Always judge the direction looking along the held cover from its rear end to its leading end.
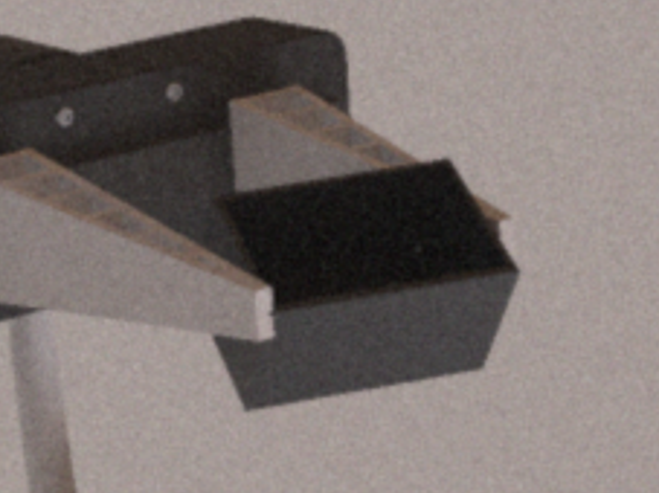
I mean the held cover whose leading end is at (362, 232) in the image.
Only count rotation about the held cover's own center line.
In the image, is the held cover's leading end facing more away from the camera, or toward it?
Toward
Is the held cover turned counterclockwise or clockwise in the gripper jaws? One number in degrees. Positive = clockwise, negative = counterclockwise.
-13
